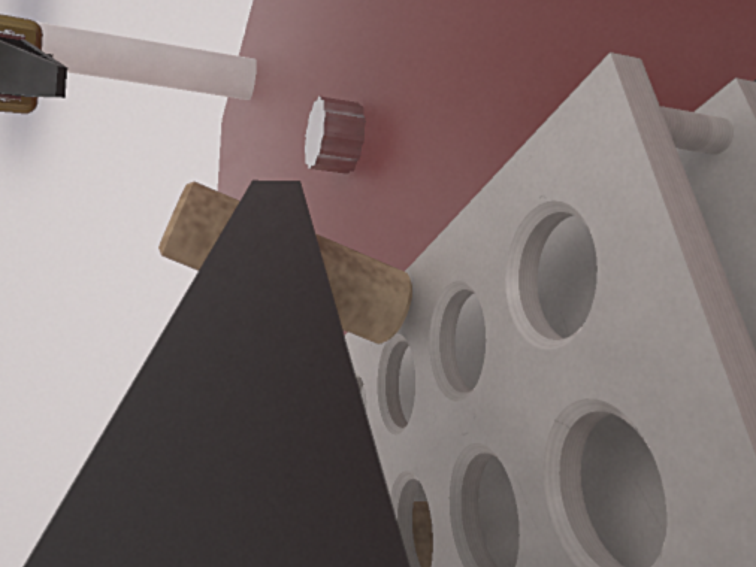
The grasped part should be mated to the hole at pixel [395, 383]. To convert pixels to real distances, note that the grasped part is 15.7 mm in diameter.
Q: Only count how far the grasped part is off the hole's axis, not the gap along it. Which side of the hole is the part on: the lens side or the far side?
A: the lens side
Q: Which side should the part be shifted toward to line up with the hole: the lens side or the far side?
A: the far side
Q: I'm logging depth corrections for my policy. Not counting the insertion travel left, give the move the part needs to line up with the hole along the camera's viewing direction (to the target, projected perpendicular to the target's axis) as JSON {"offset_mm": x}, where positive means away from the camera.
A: {"offset_mm": 4.1}
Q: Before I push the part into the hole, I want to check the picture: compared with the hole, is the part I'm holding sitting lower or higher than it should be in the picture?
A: higher
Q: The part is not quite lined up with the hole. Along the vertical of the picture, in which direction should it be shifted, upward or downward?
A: Downward
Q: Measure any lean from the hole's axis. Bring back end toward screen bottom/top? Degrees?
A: Toward screen bottom, 17°
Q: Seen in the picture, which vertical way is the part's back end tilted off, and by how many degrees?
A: Up, 17°
